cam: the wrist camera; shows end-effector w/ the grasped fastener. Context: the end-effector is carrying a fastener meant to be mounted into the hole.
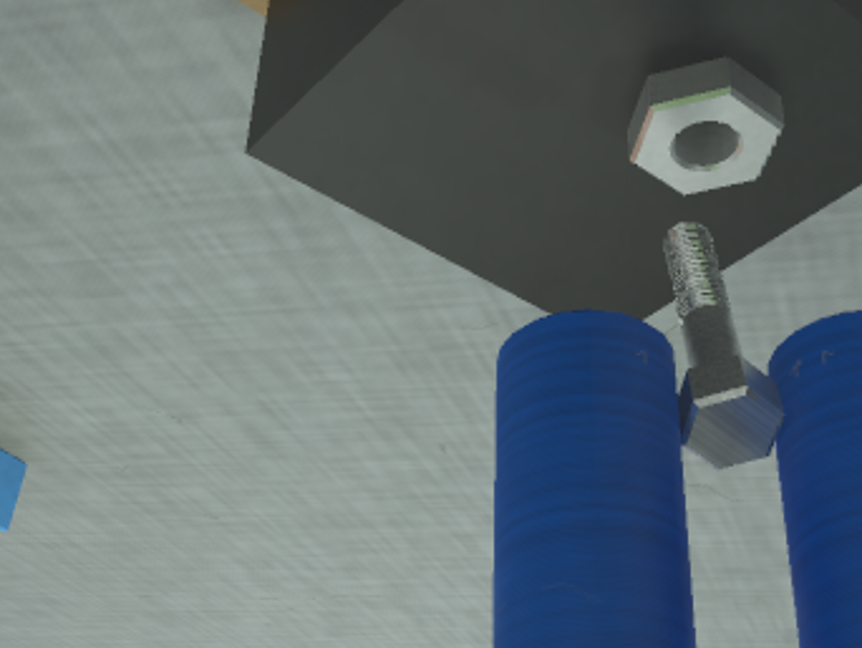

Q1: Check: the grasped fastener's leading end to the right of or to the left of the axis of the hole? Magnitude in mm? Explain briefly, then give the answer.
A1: Tip at (687, 241), hole at (706, 146)
Gap along the axis ≈ 7.3 mm
Pushed straight in, it lands at (681, 174)
Its miss has a component of 27.1 px to the left
Scale that way ≈ 12.15 px/mm
Offset = 27.1 / 12.15 = 2.2 mm
=> 2.2 mm left

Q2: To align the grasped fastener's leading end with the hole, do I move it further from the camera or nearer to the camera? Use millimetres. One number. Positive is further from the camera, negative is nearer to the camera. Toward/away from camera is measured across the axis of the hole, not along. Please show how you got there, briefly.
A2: Tip at (687, 241), hole at (706, 146)
Gap along the axis ≈ 7.3 mm
Pushed straight in, it lands at (681, 174)
Its miss has a component of 24.5 px further from the camera
Scale that way ≈ 8.16 px/mm
Offset = 24.5 / 8.16 = 3.0 mm
=> -3.0

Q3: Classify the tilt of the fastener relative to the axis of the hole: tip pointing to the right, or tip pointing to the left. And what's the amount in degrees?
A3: 4 degrees left

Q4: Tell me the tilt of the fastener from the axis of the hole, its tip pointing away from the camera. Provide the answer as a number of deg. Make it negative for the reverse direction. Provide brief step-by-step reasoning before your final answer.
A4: If it were straight, the fastener would be seen about 51° from end-on
It's seen about 31° from end-on
Its rear end leans 51 - 31 = 20° nearer to the camera, so its tip points further from the camera
=> 20
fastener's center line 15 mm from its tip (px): (711, 344)
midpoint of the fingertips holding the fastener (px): (720, 359)
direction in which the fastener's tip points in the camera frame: [-0.02, -0.56, 0.83]
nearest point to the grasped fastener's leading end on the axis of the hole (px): (713, 214)
